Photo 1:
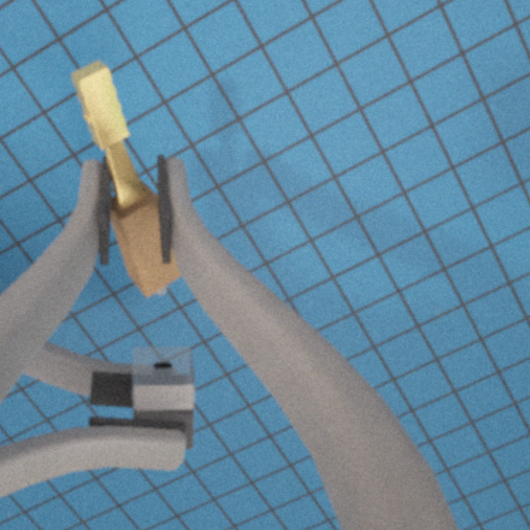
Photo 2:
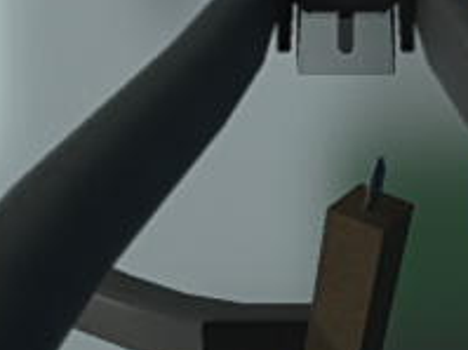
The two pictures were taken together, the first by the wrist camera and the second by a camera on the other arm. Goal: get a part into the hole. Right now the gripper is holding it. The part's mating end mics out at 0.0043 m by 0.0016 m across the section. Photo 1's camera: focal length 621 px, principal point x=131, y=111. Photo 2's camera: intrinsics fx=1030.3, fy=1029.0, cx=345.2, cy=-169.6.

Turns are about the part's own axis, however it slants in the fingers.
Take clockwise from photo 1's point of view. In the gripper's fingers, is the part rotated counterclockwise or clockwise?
counterclockwise
